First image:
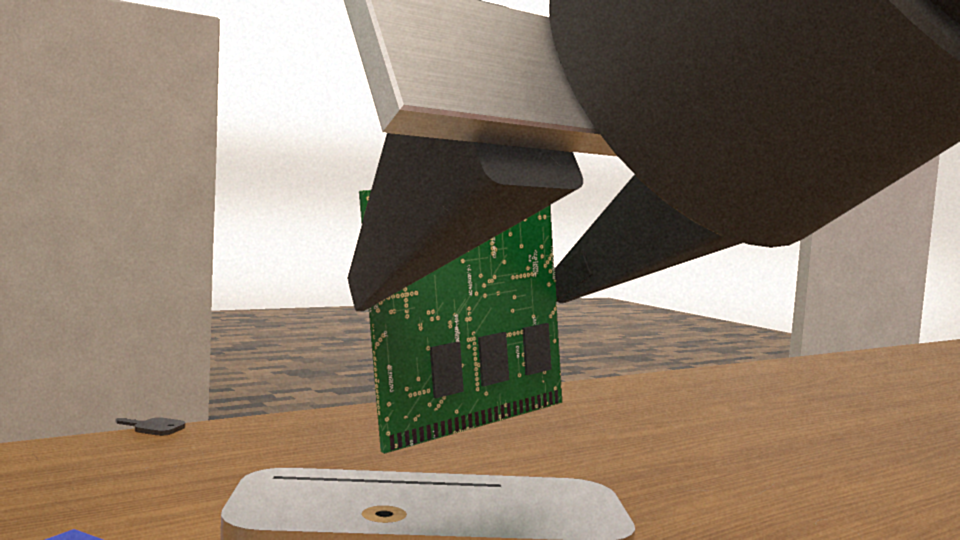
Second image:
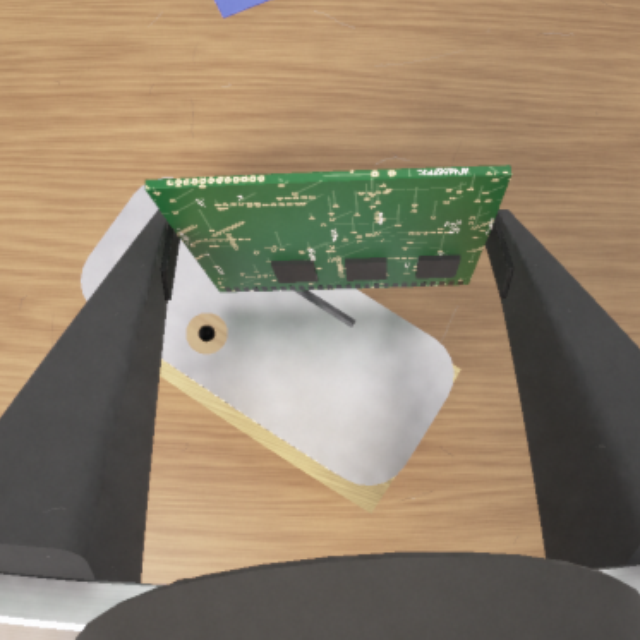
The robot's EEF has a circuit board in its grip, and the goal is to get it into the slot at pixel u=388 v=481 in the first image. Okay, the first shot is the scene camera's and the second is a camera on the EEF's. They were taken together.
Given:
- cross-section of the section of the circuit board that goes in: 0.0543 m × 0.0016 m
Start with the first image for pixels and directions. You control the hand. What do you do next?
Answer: Swing the circuit board's top 7 degrees right, pivoting on its lower end. Roll it 33 degrees clockwise, as seen from its top. Move the circuit board 21.0 mm left and 4.0 mm toward the camera. Then slide it straight in.
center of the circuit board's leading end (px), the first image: [478, 426]
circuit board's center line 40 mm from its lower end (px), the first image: [466, 264]
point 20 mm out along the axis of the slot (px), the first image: [392, 400]
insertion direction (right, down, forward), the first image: [-0.06, 0.99, 0.09]
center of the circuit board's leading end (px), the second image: [343, 285]
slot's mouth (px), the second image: [255, 261]
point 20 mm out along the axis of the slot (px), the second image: [252, 239]
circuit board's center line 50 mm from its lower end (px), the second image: [329, 200]
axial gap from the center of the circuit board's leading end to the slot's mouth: 13.6 mm
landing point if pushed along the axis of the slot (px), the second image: [339, 297]
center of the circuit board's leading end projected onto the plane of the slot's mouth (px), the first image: [475, 480]
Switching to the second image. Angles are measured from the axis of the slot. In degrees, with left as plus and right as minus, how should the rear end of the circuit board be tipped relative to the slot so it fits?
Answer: -6°
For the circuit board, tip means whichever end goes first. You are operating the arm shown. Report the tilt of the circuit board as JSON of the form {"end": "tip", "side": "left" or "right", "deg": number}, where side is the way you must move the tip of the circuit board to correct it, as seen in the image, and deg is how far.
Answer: {"end": "tip", "side": "left", "deg": 6}
